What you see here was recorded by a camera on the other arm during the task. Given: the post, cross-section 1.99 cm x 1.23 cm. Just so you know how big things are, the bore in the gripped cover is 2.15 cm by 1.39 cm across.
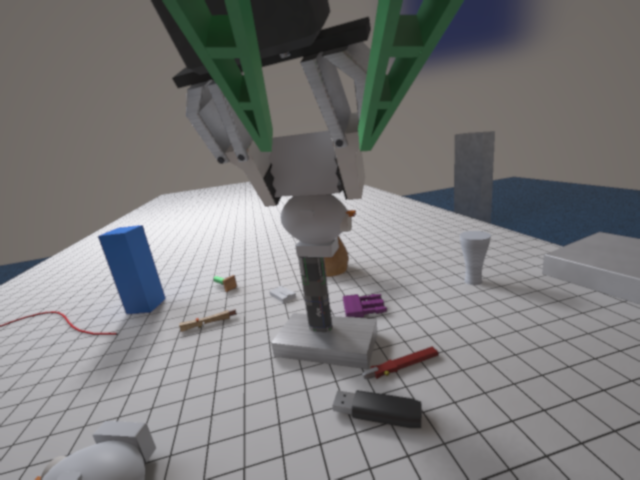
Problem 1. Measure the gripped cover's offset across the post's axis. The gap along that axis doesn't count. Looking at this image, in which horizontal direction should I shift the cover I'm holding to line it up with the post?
To the left.
